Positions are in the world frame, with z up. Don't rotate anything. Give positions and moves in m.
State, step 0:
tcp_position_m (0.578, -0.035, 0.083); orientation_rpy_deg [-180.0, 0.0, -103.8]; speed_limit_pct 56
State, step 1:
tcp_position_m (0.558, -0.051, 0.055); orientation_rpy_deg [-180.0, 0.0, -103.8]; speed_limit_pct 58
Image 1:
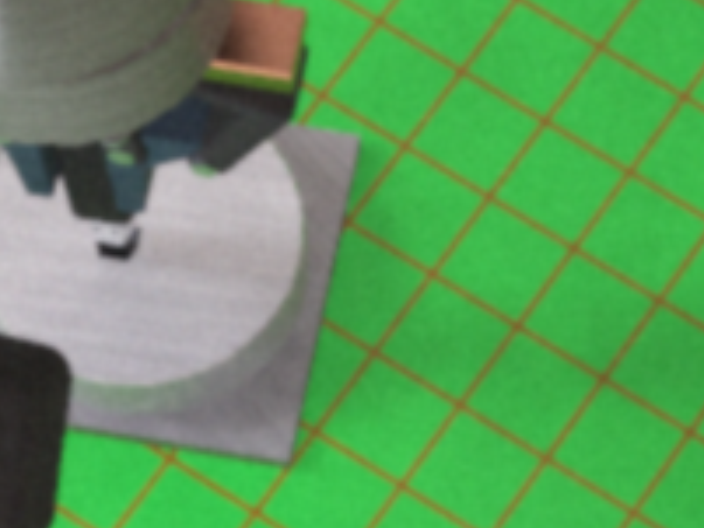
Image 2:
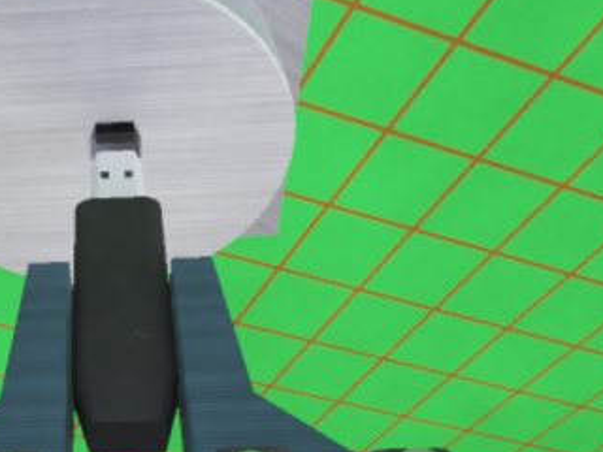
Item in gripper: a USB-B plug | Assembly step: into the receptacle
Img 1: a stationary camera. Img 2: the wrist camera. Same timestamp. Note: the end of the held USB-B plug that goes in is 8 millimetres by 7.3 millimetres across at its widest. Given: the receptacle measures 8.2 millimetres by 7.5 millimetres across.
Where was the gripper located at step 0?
(0.578, -0.035, 0.083)
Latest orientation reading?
[-180.0, 0.0, -103.8]
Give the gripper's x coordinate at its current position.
0.558
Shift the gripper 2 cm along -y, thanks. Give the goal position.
(0.558, -0.071, 0.055)
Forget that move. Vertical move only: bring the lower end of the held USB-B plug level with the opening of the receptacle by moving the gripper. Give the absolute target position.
(0.558, -0.051, 0.048)
